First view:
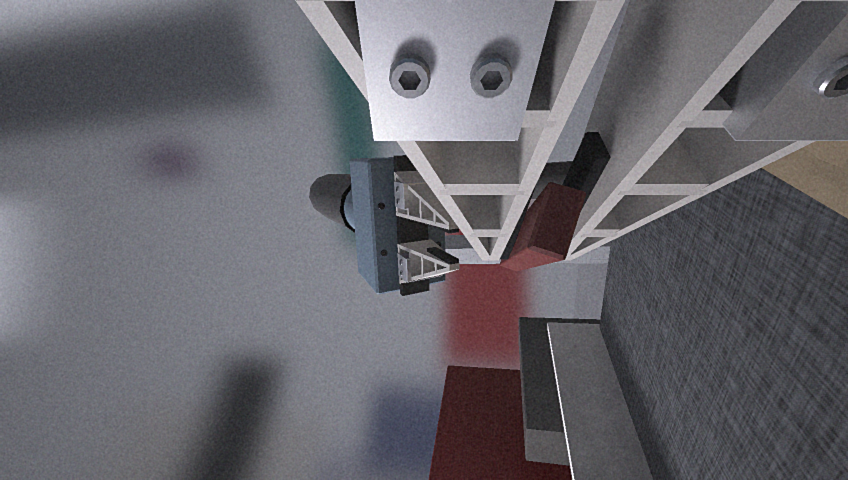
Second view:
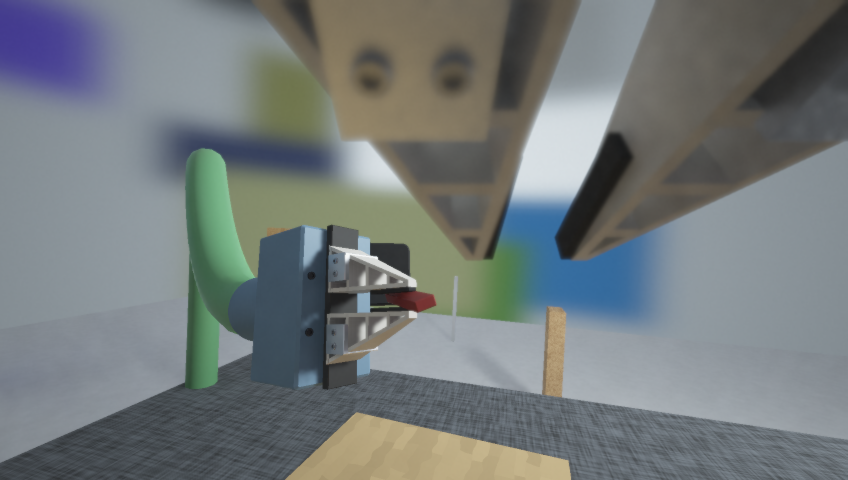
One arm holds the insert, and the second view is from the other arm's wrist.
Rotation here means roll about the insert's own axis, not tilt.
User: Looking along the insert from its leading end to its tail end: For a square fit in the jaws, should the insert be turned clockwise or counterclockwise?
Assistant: clockwise
